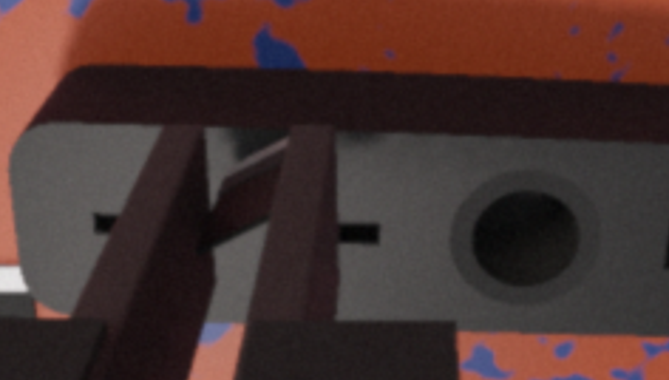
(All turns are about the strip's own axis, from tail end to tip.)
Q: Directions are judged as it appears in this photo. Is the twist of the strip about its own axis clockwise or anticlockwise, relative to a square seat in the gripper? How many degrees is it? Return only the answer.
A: 27.5 deg anticlockwise
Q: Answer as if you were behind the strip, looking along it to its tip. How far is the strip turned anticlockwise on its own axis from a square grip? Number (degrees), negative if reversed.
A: 27.5
